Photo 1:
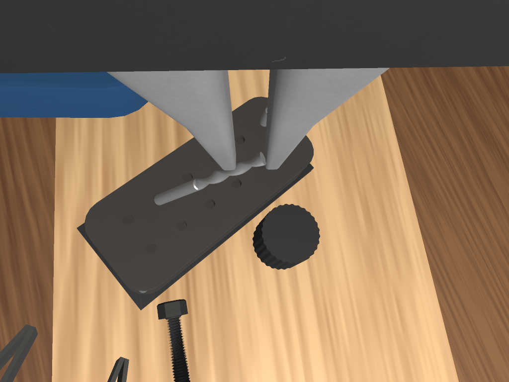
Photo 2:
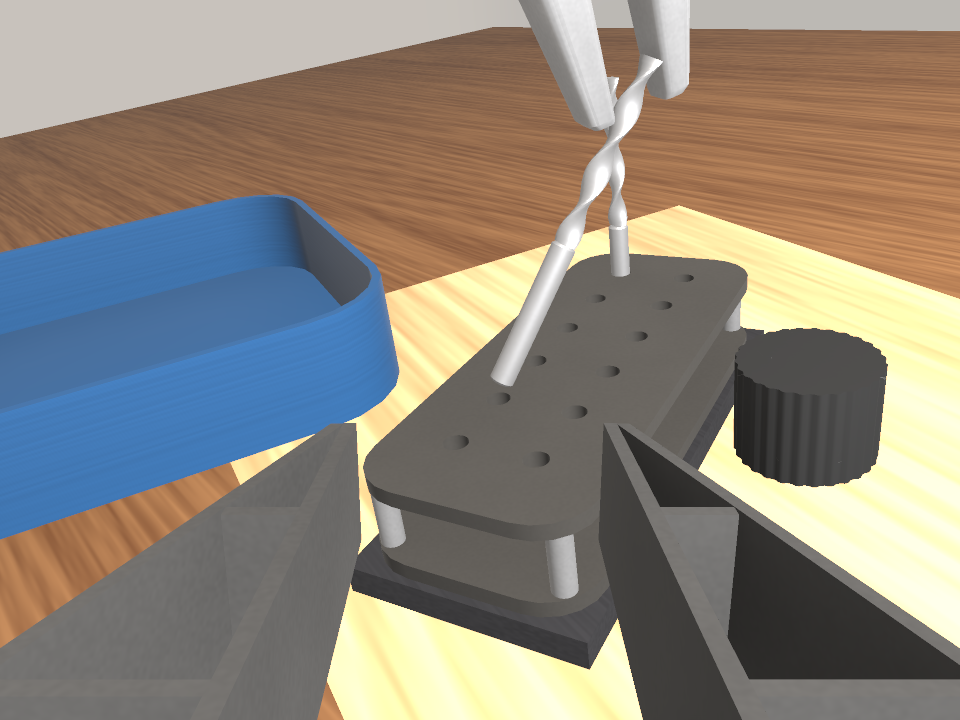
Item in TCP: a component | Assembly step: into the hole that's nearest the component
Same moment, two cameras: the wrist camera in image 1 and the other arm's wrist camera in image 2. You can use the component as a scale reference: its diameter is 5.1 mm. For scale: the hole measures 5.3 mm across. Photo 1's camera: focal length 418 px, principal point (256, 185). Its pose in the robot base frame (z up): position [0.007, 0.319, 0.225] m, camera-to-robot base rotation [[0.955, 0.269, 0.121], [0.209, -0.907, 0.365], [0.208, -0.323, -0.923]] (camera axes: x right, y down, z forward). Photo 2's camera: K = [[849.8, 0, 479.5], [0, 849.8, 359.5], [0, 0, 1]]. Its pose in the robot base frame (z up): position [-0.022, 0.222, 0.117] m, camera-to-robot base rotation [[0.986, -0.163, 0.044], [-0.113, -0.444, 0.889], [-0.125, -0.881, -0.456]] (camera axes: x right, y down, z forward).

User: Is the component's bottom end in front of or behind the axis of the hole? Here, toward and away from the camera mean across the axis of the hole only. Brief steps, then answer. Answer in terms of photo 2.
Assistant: Photo 2: lower end at (500, 382), hole at (498, 398)
Photo 1: lower end at (158, 200), hole at (158, 197)
Let g be the gap along the axis, d the offset away from photo 2's camera, and s the offset to the right in photo 2
s ≈ 0.9 mm
In photo 2 it looks 3.3 mm out along the axis: 0.87 g + 0.5 d = 3.3
In photo 1 it looks -1.2 mm out along the axis: 0.3 g + 0.89 d - 0.36 s = -1.2
Solving: g = 5.4 mm, d = -2.8 mm
Answer: in front
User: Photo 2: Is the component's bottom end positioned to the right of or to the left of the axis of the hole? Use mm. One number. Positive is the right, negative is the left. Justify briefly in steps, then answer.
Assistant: Lower end at (500, 382), hole at (498, 398)
Gap along the axis ≈ 5.4 mm
Pushed straight in, it lands at (503, 404)
Its miss has a component of 4.5 px to the right
Scale that way ≈ 4.76 px/mm
Offset = 4.5 / 4.76 = 0.9 mm
Answer: 0.9
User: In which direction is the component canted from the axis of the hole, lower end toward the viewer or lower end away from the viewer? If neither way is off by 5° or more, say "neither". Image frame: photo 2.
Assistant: toward
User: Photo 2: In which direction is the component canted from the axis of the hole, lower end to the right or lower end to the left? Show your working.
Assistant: Lower end at (500, 382)
50 mm back along its center line: (607, 153)
If it were straight, that would be at (468, 139)
The difference has a component of 139.9 px to the right
At about 5.41 px/mm, that's 139.9 / 5.41 = 25.9 mm
Its upper end leans asin(25.9 / 50) = 31° that way, so its lower end points to the left
Answer: left
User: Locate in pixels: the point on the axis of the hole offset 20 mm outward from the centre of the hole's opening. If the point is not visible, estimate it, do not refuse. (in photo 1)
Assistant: (158, 184)
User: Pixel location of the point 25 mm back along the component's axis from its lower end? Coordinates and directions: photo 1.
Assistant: (190, 187)
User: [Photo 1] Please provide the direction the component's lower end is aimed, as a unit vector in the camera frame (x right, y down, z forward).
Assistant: [-0.70, 0.24, 0.67]
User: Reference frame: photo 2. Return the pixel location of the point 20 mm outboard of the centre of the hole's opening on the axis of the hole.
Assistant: (486, 313)
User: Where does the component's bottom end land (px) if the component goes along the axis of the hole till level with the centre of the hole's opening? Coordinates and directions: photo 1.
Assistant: (158, 203)
